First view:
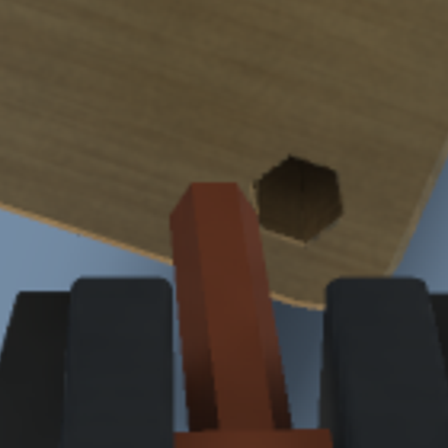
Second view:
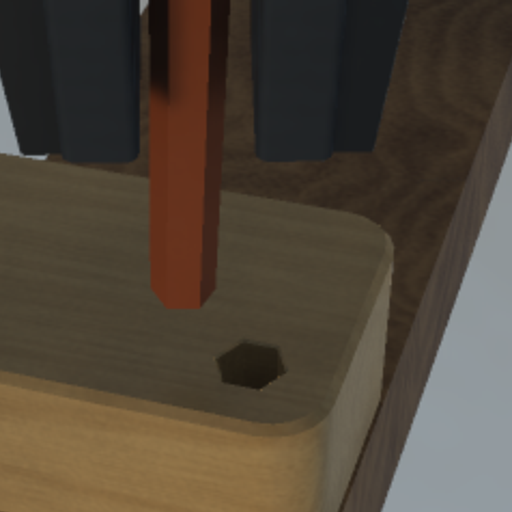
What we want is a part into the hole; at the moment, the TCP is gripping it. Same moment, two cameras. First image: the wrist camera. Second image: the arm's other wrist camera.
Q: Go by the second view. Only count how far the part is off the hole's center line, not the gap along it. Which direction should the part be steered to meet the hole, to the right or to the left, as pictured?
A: It should be steered to the right.

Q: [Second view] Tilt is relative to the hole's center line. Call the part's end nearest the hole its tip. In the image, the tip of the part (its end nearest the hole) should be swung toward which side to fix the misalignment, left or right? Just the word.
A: right

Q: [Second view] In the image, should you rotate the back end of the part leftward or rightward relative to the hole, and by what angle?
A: Leftward, 4°

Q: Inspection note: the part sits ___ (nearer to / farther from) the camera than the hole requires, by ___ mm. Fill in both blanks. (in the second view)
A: Farther from, 2.4 mm

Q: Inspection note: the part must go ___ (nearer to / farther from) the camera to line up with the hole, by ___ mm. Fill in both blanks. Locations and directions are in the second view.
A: Nearer to, 2.4 mm

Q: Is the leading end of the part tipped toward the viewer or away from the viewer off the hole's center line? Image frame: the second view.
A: Away

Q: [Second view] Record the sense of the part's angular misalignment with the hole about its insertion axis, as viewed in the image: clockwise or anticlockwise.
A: anticlockwise

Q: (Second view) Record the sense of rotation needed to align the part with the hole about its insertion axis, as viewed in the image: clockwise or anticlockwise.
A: clockwise

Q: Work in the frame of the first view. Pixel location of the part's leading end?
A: (212, 214)

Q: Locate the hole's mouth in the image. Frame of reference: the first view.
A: (298, 201)

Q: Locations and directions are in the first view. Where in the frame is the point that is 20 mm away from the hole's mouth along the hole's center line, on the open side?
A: (306, 309)

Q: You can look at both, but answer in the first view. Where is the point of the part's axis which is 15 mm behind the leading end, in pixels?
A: (225, 314)

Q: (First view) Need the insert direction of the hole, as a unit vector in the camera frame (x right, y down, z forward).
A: [0.05, -0.41, 0.91]

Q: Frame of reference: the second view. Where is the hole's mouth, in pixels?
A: (250, 363)

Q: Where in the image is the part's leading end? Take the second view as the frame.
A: (182, 289)

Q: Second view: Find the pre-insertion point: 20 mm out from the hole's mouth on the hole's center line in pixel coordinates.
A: (248, 201)

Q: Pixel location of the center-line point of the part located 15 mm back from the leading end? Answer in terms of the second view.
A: (185, 168)

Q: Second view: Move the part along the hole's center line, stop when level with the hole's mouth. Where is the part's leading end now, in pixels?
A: (186, 351)

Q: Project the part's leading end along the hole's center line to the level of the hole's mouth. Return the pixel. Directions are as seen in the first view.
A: (213, 173)

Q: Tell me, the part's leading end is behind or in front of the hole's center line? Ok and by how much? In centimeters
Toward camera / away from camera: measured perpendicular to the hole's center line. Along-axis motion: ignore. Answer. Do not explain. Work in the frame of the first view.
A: 0.27 cm in front

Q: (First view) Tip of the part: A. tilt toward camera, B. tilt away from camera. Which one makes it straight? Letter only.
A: B

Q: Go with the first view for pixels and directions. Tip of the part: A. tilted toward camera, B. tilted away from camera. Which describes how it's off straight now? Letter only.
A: A
